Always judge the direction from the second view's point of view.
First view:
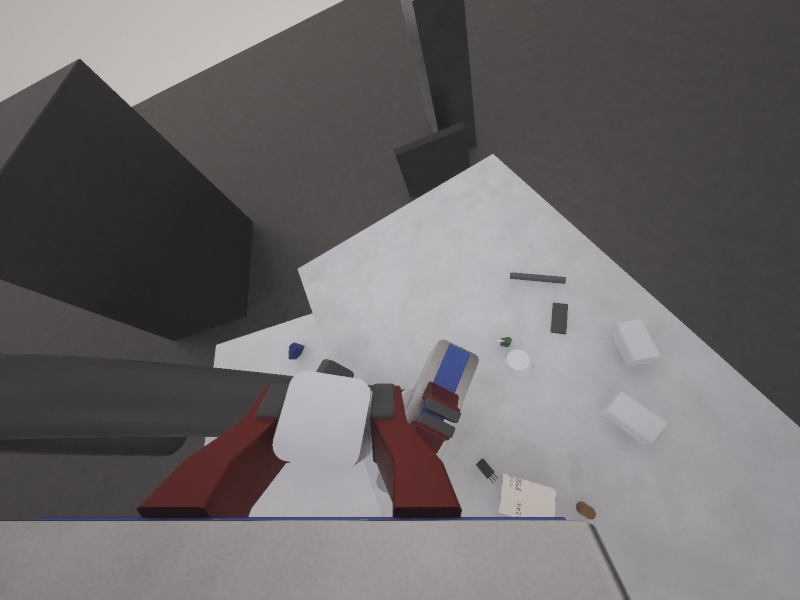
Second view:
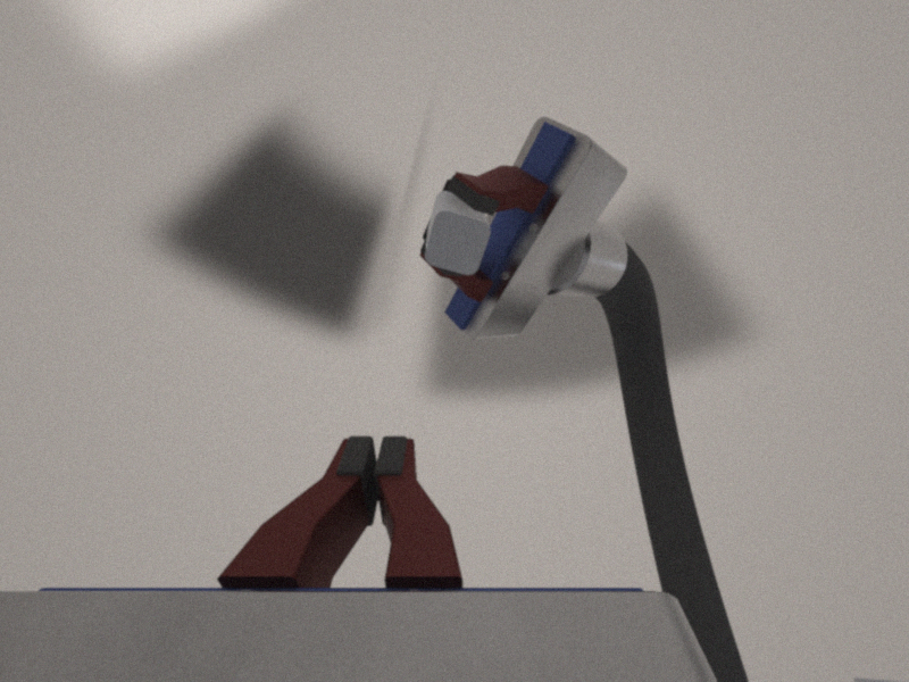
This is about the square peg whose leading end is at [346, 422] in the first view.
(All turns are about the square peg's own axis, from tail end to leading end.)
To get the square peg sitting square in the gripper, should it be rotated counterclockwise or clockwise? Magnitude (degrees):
clockwise, 9 degrees

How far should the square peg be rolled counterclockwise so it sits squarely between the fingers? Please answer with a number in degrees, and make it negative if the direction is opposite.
-9

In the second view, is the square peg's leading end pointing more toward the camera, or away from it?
toward
